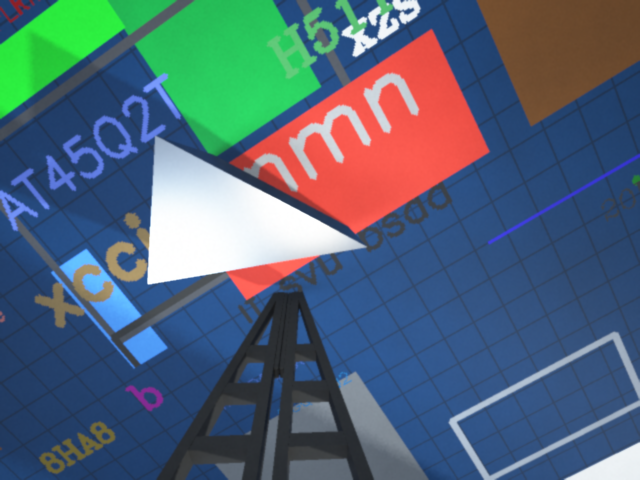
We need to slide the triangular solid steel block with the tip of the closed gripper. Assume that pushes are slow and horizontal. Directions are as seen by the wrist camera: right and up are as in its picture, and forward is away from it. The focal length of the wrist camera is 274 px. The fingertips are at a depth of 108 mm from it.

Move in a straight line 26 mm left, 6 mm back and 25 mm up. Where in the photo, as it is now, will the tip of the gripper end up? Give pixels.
[217, 231]

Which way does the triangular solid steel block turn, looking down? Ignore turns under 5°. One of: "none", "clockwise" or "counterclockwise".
clockwise

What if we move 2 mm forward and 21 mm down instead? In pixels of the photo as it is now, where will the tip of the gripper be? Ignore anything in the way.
[289, 349]

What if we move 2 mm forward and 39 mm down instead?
[289, 391]

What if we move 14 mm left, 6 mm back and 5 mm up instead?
[248, 285]
